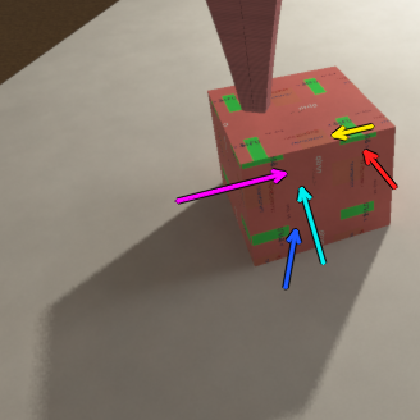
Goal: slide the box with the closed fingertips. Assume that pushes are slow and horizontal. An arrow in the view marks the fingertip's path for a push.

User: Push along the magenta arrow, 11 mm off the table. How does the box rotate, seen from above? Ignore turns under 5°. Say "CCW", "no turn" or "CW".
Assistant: CW
